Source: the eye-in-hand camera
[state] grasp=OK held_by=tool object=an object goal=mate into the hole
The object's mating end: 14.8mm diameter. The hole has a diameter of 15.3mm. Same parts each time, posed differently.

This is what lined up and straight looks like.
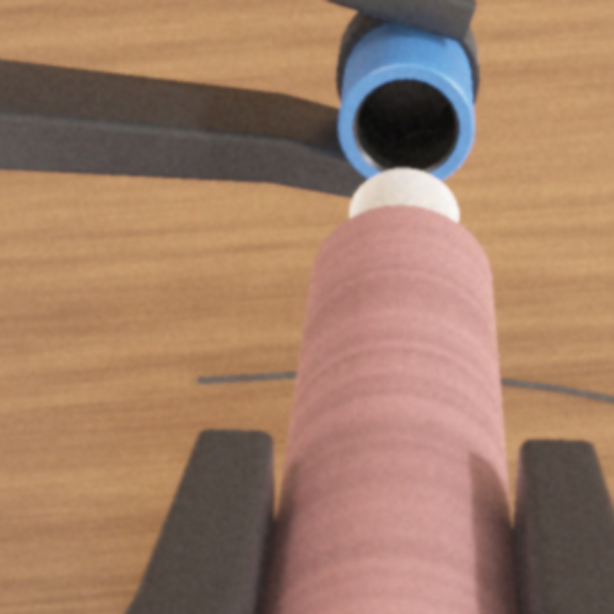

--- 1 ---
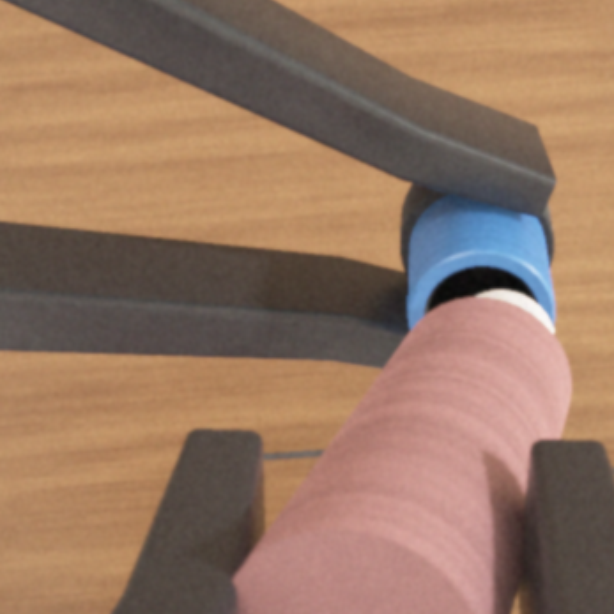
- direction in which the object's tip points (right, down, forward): [0.19, -0.26, 0.95]

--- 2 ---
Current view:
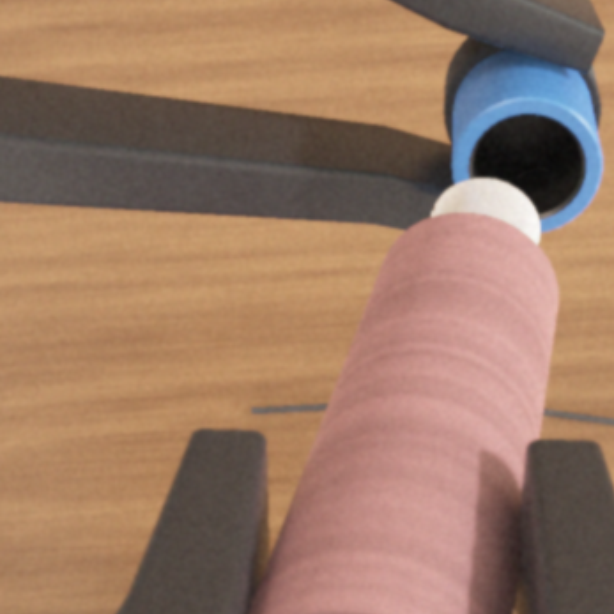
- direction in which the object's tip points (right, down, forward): [0.16, -0.48, 0.86]

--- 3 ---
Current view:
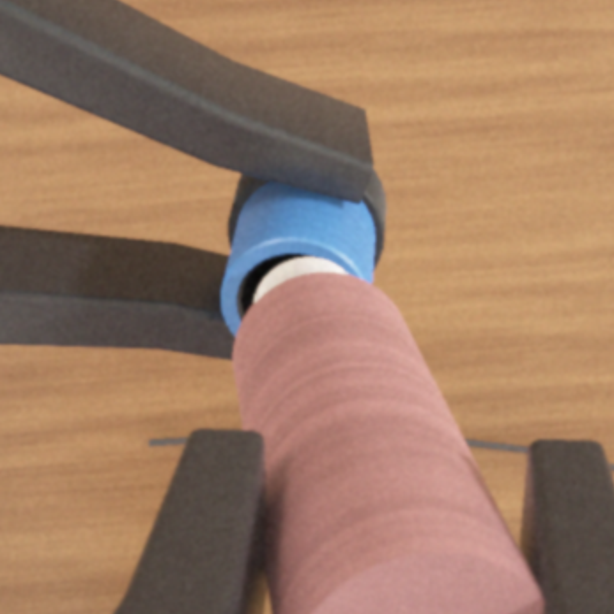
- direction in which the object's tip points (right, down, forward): [-0.18, -0.32, 0.93]

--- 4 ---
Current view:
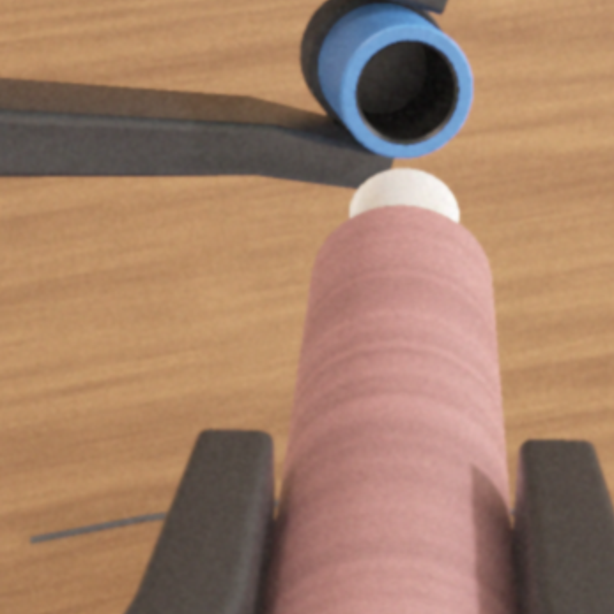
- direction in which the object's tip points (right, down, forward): [0.01, -0.50, 0.86]

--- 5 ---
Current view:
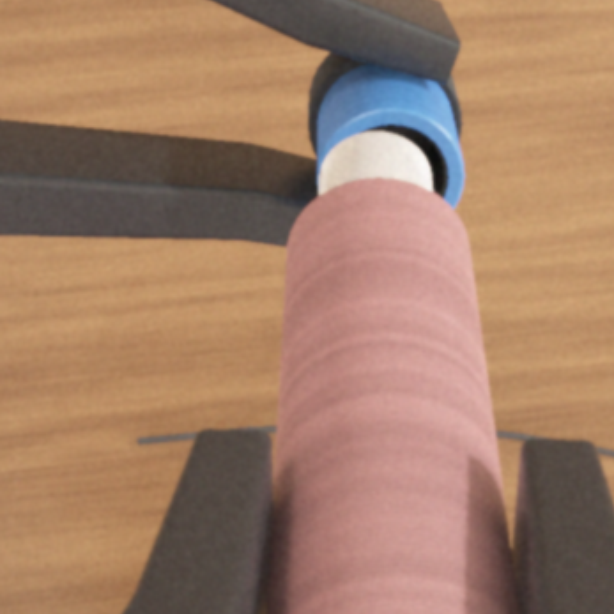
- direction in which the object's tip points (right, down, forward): [-0.04, -0.58, 0.82]

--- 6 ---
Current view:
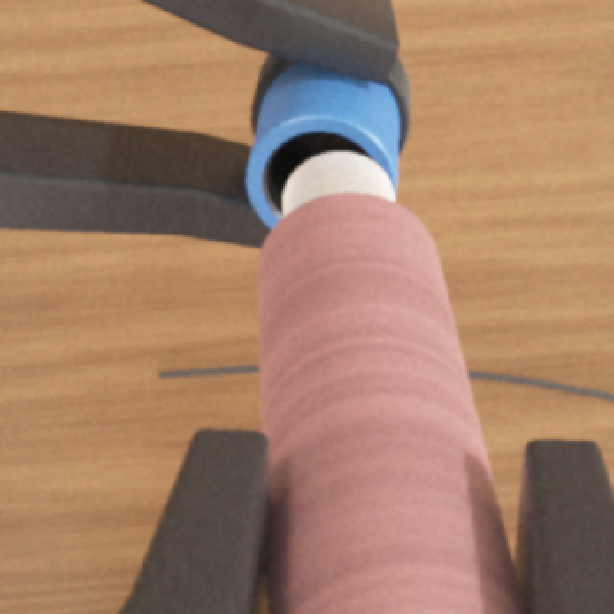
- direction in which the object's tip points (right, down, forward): [-0.11, -0.54, 0.84]

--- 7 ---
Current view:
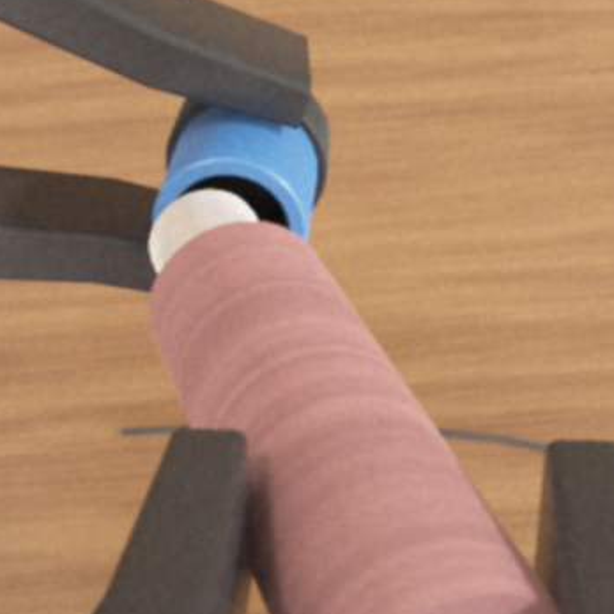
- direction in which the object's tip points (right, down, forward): [-0.35, -0.45, 0.82]
